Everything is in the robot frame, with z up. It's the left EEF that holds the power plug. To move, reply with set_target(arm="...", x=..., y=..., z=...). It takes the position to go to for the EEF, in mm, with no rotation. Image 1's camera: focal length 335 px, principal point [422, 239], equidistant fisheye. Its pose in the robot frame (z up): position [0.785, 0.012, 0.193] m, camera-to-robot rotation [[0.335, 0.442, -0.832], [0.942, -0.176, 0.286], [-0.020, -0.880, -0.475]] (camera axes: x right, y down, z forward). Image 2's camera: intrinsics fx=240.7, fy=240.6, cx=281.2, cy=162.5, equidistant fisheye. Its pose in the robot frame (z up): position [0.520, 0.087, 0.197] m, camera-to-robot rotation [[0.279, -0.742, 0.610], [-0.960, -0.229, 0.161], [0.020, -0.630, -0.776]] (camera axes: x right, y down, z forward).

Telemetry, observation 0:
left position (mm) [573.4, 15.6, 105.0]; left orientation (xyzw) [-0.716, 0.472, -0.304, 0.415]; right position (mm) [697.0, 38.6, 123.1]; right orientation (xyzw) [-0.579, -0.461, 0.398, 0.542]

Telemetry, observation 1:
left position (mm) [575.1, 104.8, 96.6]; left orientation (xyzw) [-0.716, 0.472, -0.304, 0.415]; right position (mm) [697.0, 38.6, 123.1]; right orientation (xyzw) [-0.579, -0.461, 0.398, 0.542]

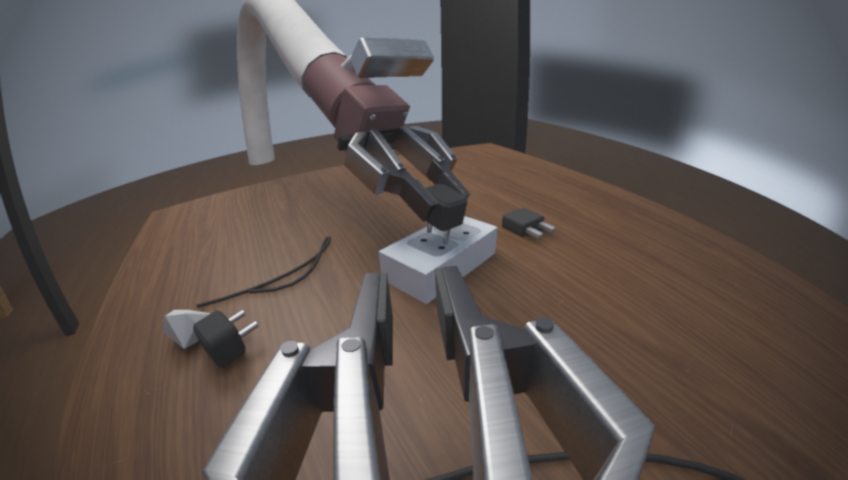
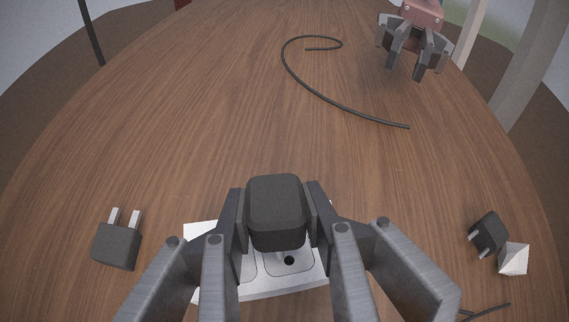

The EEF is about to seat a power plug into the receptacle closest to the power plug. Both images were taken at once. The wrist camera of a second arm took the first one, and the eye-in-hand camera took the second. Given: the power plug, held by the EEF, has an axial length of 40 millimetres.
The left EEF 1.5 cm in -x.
set_target(arm="left", x=560.1, y=104.8, z=96.6)
